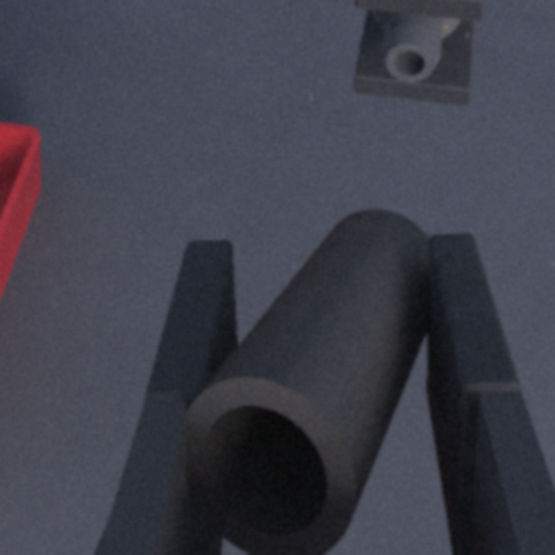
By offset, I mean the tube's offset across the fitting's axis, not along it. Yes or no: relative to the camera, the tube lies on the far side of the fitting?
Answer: No

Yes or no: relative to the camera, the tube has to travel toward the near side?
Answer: No

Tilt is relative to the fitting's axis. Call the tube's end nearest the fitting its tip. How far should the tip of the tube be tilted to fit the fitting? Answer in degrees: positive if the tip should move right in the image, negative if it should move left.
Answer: -12°

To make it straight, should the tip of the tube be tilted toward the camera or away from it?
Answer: The tip should be tilted 23° toward the camera.

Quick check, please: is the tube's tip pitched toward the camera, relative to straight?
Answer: No

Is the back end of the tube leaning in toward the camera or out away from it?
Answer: toward
